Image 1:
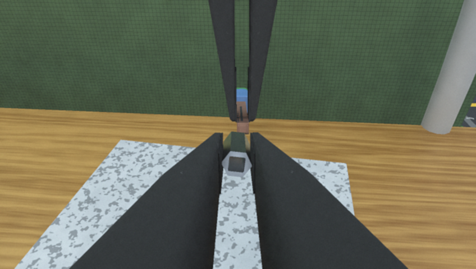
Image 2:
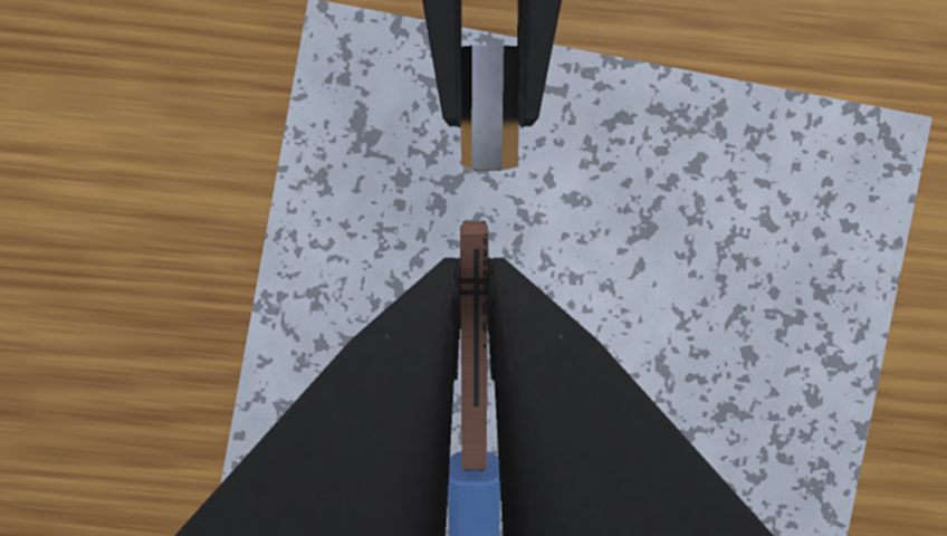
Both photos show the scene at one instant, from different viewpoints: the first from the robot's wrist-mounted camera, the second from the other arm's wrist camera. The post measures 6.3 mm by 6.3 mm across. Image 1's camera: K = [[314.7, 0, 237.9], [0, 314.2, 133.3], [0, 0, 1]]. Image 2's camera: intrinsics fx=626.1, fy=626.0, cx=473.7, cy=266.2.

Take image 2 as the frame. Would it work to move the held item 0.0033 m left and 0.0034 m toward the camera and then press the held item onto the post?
Not yet. Swing the held item's rear end 3° toward the camera, pivoting on its leading end. Roll it 7° counterclockwise, as seen from its rear end. Then make that move, and slide it straight on.
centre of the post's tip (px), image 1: (243, 129)
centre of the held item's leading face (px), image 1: (236, 142)
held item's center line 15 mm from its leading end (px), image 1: (236, 154)
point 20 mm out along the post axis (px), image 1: (243, 140)
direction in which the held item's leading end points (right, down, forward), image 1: [-0.01, -0.33, 0.94]
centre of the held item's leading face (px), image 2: (489, 167)
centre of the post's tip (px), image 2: (474, 223)
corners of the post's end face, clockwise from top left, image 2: (462, 220), (485, 220), (485, 226), (462, 226)
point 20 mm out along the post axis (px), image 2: (474, 133)
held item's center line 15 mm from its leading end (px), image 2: (489, 97)
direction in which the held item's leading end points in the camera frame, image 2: [0.00, 0.96, 0.29]
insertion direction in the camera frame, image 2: [0.00, 0.94, 0.34]
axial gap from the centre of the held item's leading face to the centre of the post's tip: 0.0120 m
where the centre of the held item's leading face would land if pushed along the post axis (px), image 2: (488, 219)
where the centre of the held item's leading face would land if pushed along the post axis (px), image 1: (236, 135)
